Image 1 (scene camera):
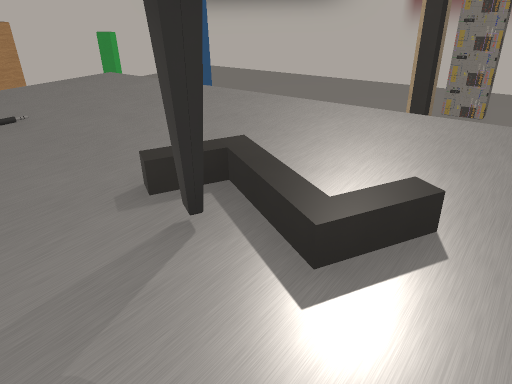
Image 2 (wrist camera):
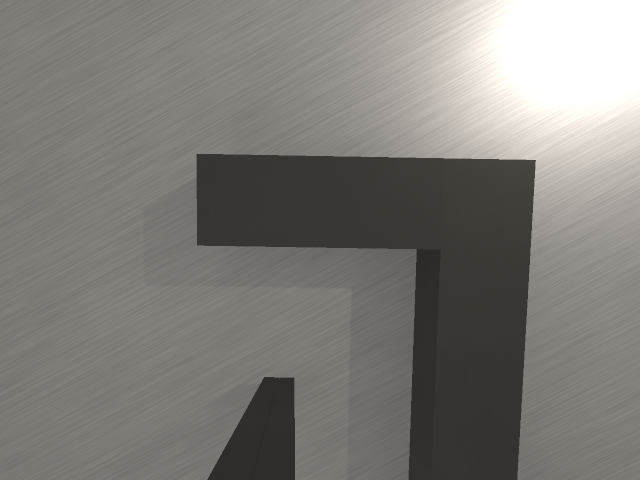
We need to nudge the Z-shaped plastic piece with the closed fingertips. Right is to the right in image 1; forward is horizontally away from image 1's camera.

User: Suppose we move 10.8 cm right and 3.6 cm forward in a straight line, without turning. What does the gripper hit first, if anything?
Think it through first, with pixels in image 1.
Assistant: Path of the gripper's tip: [193, 209] to [356, 181]
Height above the table: 0.7 cm to 0.7 cm
After 3.6 cm, a finger hits the Z-shaped plastic piece at [262, 177].
Answer: The Z-shaped plastic piece
